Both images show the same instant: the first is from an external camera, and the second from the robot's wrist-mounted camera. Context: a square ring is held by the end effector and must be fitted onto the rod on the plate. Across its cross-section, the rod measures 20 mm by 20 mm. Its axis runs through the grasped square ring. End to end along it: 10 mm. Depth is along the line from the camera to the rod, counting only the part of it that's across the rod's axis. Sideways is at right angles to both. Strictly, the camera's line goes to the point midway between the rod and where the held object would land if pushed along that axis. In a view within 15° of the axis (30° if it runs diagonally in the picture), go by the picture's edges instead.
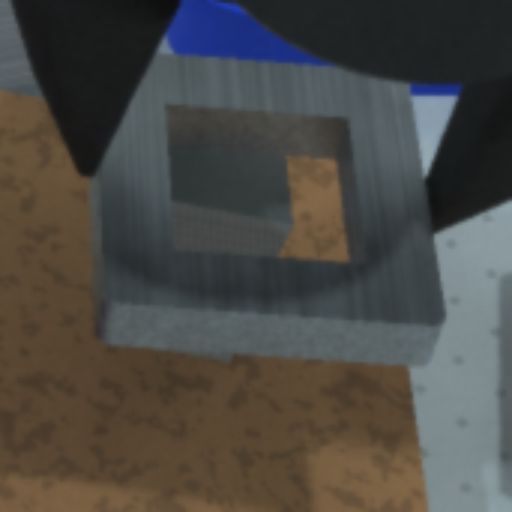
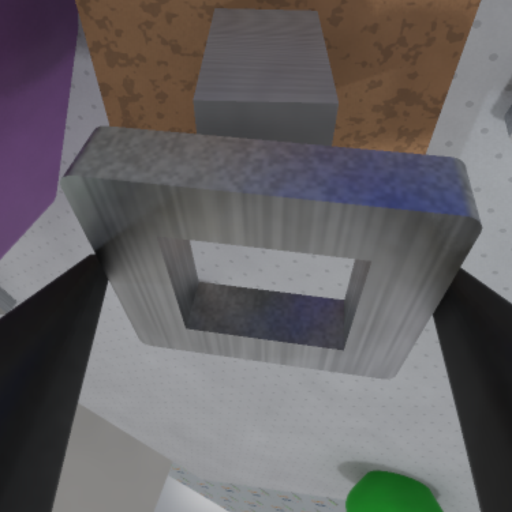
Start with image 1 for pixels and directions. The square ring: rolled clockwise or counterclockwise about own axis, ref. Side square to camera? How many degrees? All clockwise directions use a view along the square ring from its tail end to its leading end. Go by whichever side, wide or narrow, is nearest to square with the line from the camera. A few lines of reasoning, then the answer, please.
Across its leading end, its midline runs from [90, 212] to [413, 235]
Square to the camera, that would run from [94, 178] to [412, 270]
So it's rolled about 16° counterclockwise
Answer: counterclockwise, 16°

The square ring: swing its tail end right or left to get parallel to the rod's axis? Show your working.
Leading end at [252, 224]
10 mm back along its center line: [264, 180]
If it were straight, that would be at [273, 178]
The difference has a component of 7.4 px left
At about 6.77 px/mm, that's 7.4 / 6.77 = 1.1 mm
Its tail end leans asin(1.1 / 10) = 6° that way, so its leading end points right
Answer: right

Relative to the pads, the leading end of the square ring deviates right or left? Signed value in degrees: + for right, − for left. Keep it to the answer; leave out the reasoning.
8

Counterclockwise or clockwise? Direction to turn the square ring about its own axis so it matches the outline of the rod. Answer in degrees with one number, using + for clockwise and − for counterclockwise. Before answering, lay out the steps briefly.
Across its leading end, its midline runs from [90, 212] to [413, 235]
Matched to the rod, that would run from [90, 208] to [413, 239]
So it's rolled about 1° counterclockwise
Answer: 1

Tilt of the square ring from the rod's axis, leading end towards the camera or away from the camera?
away

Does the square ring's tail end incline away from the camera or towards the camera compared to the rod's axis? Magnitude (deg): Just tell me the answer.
towards, 6°

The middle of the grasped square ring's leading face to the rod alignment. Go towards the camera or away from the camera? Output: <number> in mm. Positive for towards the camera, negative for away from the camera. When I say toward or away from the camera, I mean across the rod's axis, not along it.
-15.0

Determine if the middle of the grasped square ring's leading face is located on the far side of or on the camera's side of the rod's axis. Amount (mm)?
camera's side, 15.0 mm
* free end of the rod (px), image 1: [228, 166]
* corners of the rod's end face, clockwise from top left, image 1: [164, 109], [284, 133], [293, 224], [169, 200]
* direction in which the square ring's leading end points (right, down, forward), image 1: [-0.13, 0.77, 0.63]
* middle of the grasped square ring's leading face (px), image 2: [270, 248]
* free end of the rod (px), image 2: [264, 157]
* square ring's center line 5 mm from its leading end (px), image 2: [266, 274]
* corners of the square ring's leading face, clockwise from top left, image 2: [88, 122], [471, 157], [389, 331], [157, 300]
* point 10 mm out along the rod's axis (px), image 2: [264, 204]
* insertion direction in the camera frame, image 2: [0.00, -0.67, 0.75]
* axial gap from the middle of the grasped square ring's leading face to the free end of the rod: 4.8 mm
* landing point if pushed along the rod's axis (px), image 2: [270, 227]
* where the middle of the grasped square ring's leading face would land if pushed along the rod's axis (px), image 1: [243, 245]

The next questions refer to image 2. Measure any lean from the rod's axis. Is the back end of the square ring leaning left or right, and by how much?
Left, 8°

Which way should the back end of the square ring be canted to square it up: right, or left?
It should be canted right.
